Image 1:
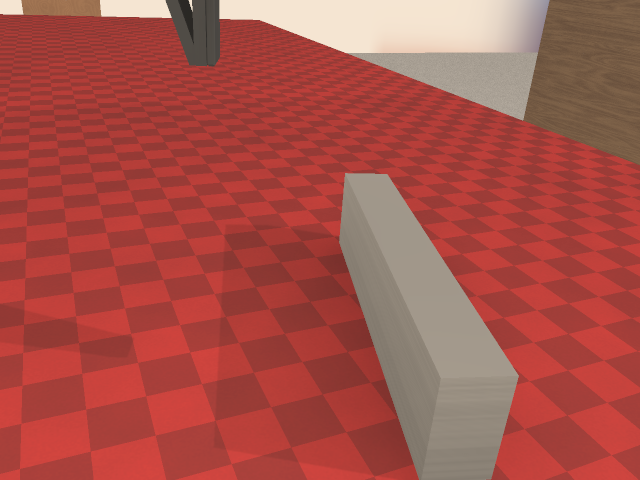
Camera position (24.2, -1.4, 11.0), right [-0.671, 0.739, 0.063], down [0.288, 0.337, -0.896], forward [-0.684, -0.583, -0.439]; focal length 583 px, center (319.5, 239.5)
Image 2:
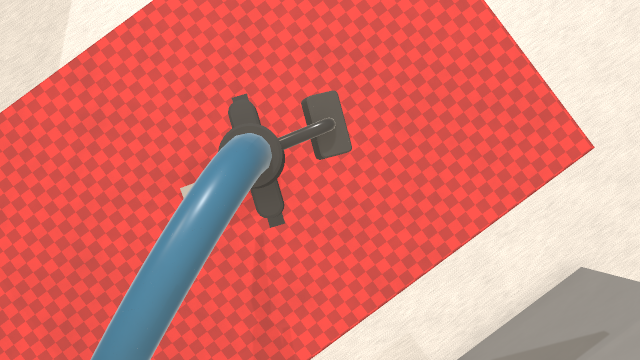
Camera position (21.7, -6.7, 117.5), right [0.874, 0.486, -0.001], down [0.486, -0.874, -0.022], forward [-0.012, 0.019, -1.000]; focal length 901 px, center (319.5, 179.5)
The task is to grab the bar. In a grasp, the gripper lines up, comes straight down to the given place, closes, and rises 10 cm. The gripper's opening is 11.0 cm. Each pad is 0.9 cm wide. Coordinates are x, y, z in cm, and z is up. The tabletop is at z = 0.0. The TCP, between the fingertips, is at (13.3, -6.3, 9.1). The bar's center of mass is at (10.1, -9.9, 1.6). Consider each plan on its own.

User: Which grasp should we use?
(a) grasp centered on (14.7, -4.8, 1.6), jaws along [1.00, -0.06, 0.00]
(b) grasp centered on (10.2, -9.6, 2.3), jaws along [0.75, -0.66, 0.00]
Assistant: (b)

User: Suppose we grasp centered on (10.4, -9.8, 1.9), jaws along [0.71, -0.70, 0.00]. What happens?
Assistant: It's held firmly, and lifts cleanly.

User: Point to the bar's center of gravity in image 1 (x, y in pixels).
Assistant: (399, 286)

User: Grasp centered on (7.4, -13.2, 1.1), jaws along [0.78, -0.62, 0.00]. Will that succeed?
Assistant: Yes.

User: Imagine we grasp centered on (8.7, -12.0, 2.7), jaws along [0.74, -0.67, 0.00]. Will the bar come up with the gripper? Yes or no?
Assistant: Yes

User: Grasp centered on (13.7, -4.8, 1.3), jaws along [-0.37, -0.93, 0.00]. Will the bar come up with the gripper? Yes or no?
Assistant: No

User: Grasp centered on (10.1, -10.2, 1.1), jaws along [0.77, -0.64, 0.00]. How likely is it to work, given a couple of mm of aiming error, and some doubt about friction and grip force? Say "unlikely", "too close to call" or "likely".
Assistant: likely

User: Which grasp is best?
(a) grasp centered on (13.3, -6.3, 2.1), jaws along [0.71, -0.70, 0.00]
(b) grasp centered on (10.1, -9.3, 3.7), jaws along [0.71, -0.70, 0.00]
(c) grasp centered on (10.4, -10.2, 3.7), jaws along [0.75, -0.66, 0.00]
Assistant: (a)
